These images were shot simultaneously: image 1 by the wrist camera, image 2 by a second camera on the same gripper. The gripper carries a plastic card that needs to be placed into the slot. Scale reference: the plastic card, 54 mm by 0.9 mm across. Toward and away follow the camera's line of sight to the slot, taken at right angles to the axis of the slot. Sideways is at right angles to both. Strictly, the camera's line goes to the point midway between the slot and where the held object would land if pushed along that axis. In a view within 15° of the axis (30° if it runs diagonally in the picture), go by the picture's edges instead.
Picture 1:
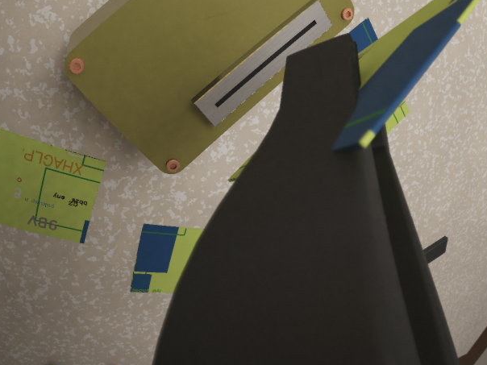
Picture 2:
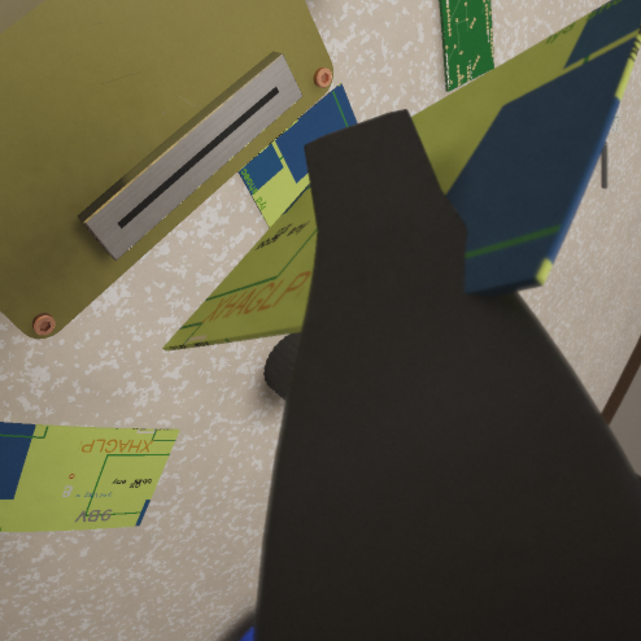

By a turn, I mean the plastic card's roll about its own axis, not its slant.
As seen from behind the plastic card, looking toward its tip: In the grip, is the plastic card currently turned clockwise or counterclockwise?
Clockwise
